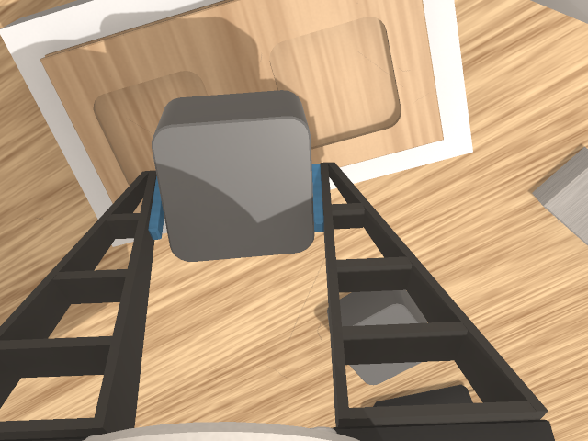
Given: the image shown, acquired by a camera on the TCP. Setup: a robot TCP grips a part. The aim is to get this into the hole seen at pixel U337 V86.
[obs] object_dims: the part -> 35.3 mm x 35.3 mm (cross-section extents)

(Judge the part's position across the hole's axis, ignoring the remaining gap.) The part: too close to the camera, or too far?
Too far
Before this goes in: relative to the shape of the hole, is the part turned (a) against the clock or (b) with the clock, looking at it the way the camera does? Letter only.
b
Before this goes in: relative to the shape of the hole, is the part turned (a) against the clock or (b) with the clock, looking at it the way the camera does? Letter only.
b
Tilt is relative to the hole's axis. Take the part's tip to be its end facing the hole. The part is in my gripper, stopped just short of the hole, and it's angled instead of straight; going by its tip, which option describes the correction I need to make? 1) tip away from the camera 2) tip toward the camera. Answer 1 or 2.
2
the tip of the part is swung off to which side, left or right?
left
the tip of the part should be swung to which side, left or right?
right
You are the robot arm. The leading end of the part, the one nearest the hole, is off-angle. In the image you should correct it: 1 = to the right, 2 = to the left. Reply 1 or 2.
1
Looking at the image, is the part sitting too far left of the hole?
Yes
